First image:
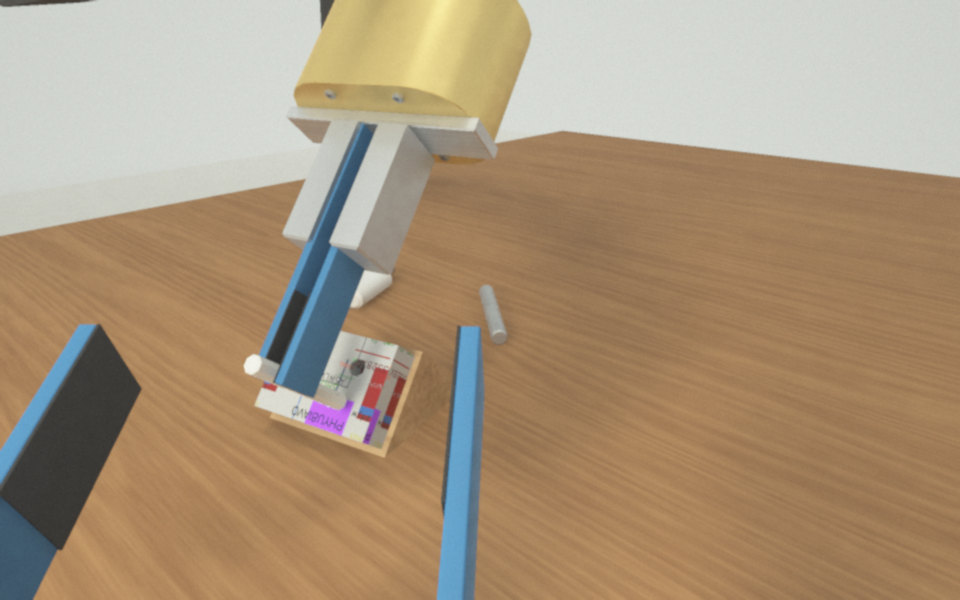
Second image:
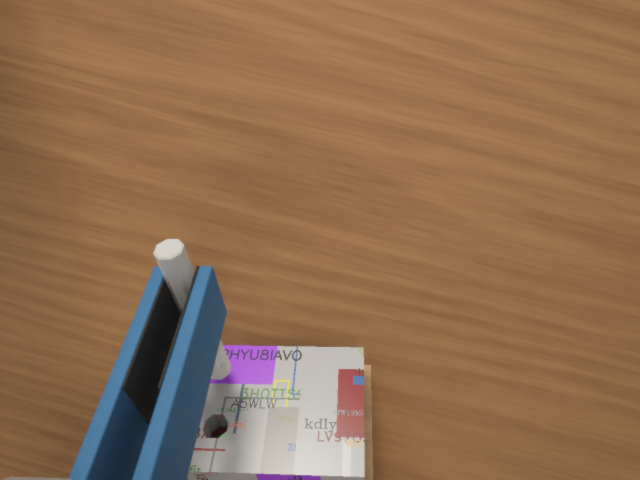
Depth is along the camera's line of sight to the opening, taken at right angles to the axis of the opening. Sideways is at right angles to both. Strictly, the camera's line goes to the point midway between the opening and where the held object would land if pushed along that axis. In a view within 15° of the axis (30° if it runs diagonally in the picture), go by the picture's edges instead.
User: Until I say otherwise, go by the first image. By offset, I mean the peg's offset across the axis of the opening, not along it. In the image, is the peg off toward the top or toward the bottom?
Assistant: Bottom
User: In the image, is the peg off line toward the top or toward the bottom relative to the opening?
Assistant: Toward the bottom
